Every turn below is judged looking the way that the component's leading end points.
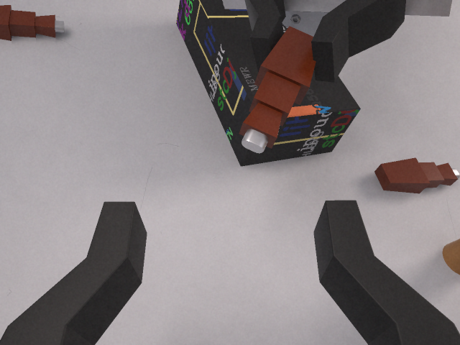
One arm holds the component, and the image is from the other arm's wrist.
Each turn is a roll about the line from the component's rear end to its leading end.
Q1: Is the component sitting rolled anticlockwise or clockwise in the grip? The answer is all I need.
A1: anticlockwise
